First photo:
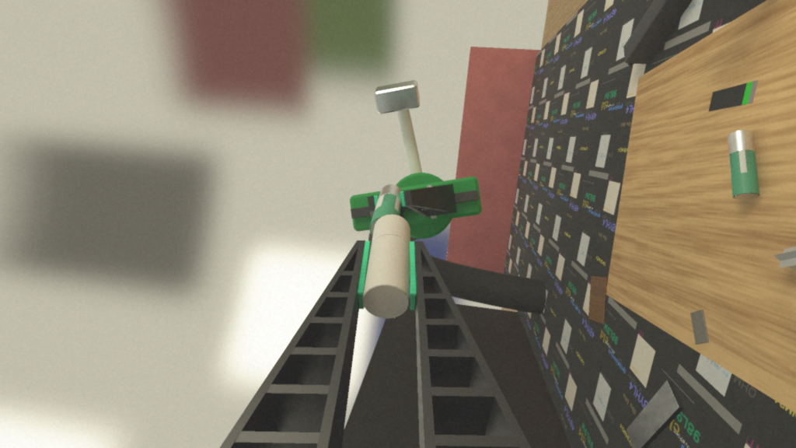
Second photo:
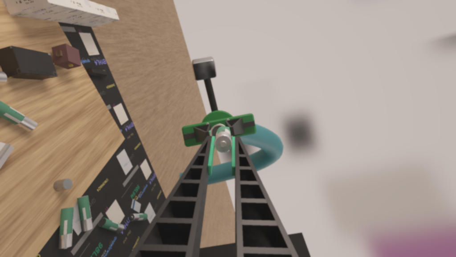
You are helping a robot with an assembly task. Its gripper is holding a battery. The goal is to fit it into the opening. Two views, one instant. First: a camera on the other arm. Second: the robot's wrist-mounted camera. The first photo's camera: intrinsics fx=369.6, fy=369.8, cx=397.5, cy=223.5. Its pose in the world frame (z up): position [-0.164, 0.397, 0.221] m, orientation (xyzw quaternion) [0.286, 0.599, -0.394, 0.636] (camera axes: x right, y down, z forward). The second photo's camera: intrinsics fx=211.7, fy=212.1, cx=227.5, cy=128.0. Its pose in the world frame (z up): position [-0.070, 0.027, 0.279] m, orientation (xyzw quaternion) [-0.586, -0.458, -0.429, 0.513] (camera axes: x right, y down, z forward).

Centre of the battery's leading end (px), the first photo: (383, 229)
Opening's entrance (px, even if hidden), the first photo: (392, 229)
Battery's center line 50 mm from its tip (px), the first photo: (391, 194)
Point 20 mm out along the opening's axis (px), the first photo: (393, 210)
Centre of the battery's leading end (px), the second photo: (223, 132)
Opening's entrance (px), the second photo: (219, 133)
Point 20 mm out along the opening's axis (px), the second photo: (218, 134)
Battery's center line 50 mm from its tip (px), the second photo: (223, 144)
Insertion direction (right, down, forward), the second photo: [-0.03, -0.03, 1.00]
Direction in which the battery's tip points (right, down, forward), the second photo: [-0.02, -0.15, 0.99]
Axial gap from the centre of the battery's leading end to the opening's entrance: 0.9 mm
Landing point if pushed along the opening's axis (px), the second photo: (223, 132)
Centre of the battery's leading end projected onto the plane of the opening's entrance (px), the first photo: (383, 230)
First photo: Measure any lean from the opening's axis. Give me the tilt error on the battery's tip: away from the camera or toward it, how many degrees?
Toward the camera, 7°
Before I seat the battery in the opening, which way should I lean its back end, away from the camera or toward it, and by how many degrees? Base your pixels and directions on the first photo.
Toward the camera, by 7 degrees.
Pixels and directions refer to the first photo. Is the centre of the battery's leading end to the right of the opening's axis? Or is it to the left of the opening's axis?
Left
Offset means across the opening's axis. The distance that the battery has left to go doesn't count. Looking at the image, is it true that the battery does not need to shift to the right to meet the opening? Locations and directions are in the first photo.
No
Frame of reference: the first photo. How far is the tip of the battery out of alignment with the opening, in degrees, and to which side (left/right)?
3 degrees, left
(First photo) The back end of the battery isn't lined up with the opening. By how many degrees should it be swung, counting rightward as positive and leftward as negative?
-3°
